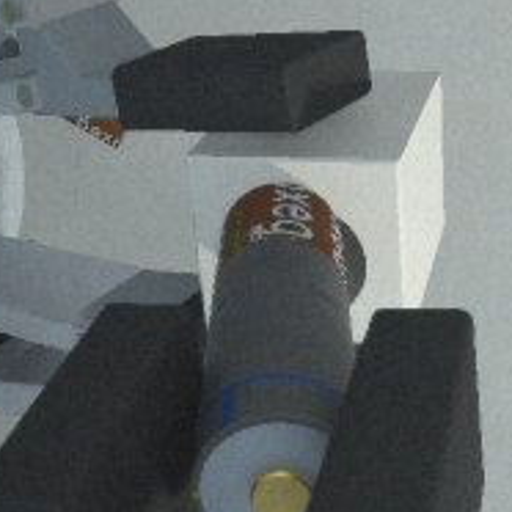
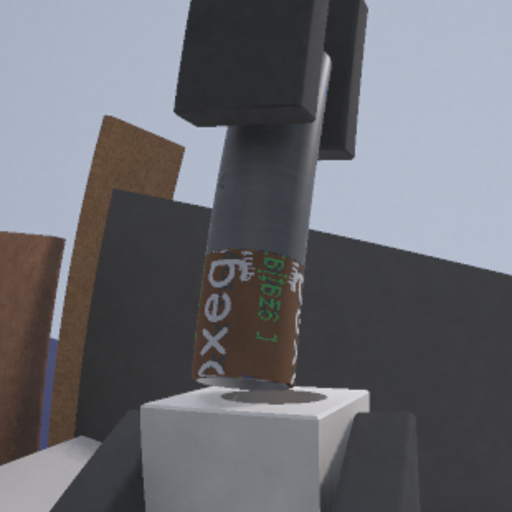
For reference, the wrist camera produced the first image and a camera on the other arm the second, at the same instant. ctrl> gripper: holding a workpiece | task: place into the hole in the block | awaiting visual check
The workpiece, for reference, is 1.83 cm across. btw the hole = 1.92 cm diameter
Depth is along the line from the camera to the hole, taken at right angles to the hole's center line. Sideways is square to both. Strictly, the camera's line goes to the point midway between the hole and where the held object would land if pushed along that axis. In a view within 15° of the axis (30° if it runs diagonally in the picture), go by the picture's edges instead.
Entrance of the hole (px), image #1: [305, 262]
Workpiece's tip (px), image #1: [281, 239]
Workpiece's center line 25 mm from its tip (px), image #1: [280, 313]
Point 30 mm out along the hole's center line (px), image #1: [255, 361]
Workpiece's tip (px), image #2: [242, 384]
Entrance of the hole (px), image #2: [274, 396]
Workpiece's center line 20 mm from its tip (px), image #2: [253, 273]
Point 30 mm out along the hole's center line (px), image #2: [278, 224]
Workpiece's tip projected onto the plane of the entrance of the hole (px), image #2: [242, 396]
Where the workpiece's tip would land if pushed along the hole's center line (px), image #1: [284, 233]

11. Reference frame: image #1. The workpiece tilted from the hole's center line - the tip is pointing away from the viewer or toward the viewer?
Away

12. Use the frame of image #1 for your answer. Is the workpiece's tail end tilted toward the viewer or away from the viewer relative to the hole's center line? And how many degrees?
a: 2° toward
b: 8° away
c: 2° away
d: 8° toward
d

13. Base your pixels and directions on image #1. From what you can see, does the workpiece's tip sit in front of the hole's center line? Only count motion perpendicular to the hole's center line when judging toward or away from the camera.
Yes

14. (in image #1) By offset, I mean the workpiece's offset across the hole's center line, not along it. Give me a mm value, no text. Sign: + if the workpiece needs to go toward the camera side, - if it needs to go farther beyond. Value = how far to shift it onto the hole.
-2.6

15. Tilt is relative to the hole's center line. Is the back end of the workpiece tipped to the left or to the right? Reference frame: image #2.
right
